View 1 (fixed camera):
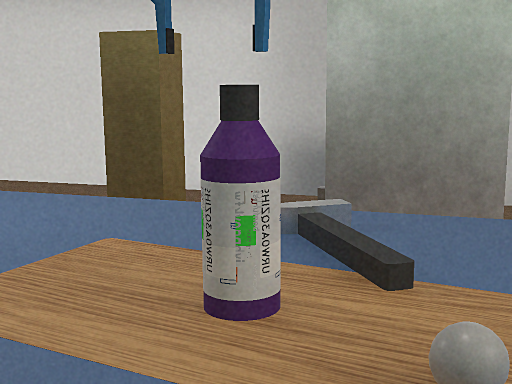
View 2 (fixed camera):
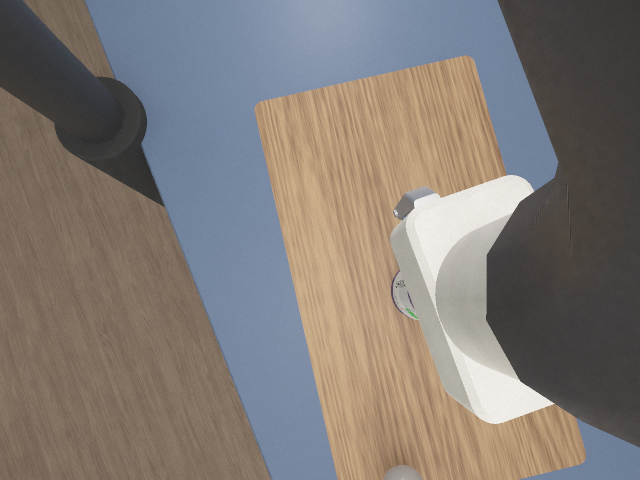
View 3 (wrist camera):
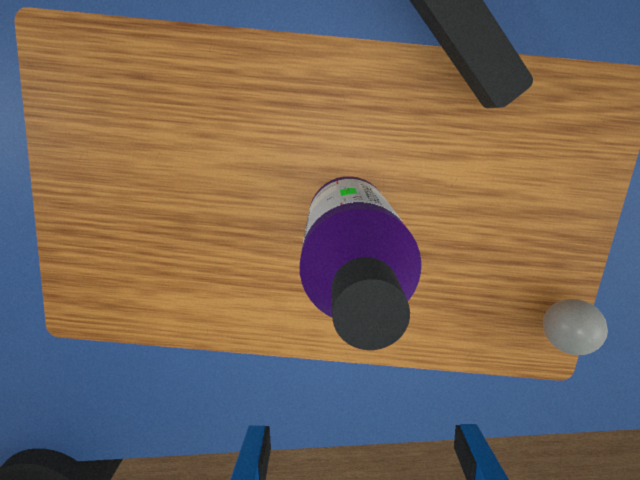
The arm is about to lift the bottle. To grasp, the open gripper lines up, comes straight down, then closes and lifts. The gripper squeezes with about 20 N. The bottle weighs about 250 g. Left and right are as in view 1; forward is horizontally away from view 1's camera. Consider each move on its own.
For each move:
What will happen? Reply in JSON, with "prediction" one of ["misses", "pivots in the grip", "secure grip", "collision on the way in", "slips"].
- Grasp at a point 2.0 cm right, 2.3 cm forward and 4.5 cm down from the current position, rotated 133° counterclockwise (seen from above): {"prediction": "secure grip"}
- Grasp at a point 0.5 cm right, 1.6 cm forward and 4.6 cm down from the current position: {"prediction": "slips"}
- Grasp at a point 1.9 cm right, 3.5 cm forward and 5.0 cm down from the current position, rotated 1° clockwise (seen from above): {"prediction": "secure grip"}
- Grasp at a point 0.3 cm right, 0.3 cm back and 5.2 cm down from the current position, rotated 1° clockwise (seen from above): {"prediction": "misses"}
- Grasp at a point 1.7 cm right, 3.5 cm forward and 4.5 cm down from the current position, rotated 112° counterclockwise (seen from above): {"prediction": "secure grip"}
